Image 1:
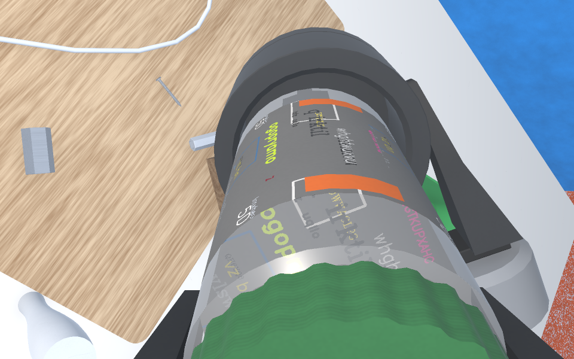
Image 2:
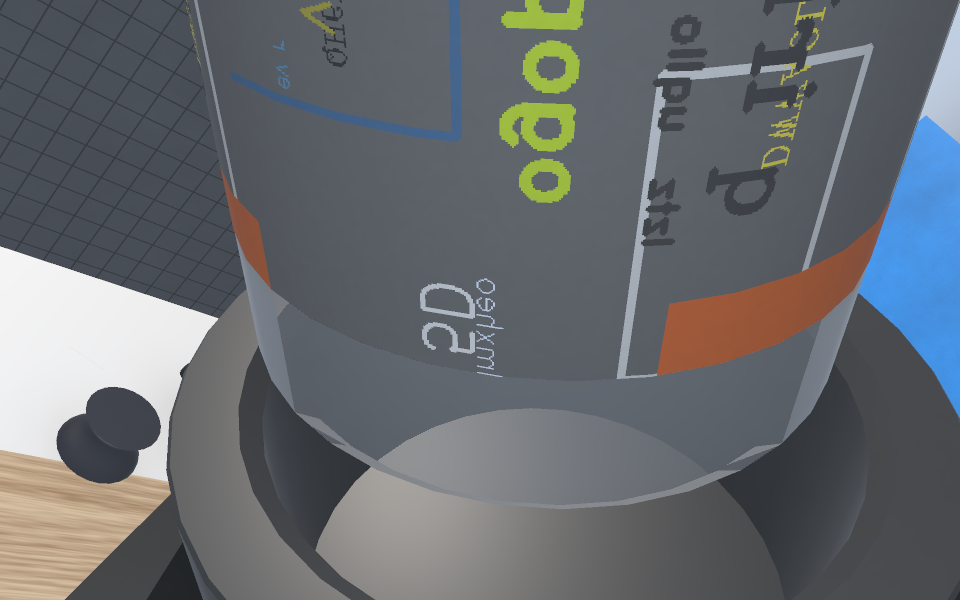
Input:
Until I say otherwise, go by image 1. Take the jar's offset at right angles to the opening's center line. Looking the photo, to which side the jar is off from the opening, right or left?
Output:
Left
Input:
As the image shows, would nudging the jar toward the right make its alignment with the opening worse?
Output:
No
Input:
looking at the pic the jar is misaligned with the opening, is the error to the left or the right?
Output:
to the left
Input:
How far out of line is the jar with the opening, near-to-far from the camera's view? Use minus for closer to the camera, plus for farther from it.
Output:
-1.1 mm
